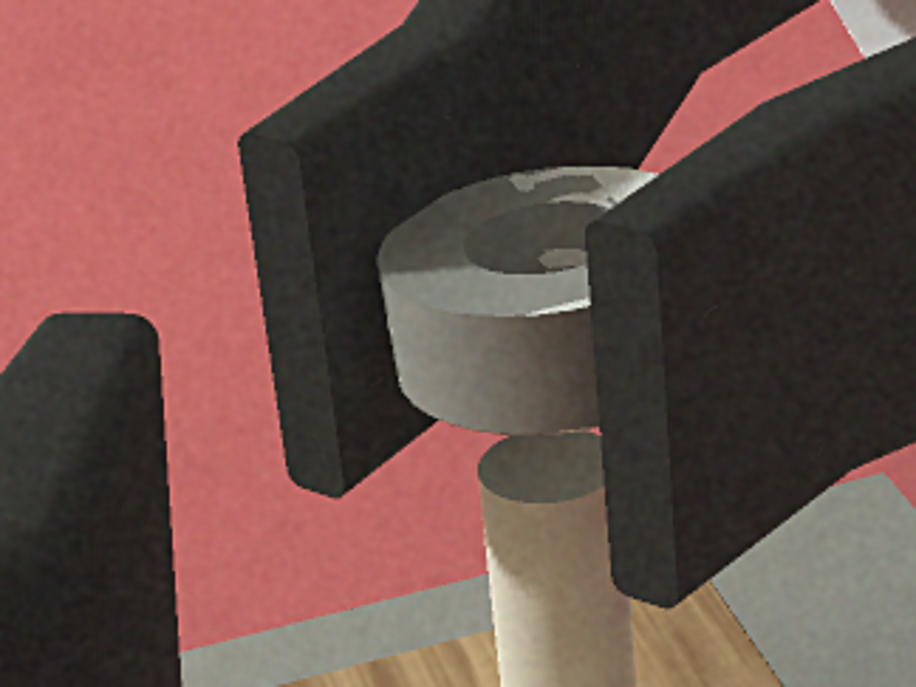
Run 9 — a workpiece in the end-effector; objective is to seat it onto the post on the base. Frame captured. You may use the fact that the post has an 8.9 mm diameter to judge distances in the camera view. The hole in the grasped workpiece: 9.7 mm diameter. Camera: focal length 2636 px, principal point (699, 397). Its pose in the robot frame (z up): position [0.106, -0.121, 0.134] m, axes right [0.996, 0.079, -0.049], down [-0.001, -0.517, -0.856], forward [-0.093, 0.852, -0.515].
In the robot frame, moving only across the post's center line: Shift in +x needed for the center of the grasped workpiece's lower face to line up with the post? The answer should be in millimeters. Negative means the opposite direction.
-1.9

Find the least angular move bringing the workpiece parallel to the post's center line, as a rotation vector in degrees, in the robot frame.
[2, 3, 0]

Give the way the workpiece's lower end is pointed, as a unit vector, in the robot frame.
[0.06, -0.03, -1.00]

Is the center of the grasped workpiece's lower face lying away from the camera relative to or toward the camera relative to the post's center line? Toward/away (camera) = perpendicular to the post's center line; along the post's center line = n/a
toward

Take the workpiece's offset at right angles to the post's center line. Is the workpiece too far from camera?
No

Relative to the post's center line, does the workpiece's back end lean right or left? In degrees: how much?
left, 2.9 degrees

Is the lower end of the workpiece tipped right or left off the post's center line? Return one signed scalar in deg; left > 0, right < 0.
-2.9

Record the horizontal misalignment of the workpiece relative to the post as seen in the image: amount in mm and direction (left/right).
1.4 mm right

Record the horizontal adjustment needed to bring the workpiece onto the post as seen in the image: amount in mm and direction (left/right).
1.4 mm left

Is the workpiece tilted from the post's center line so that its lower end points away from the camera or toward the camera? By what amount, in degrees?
toward, 2.2 degrees

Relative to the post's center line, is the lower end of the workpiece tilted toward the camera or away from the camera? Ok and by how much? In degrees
toward, 2.2 degrees
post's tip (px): (548, 464)
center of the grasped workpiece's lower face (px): (562, 354)
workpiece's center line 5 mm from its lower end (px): (551, 280)
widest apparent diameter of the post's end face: 142 px
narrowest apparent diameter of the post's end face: 76 px
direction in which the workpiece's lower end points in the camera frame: [0.10, 0.87, 0.48]

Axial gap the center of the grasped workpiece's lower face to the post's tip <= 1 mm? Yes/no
no
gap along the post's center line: 9.5 mm
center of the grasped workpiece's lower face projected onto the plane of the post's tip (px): (574, 487)
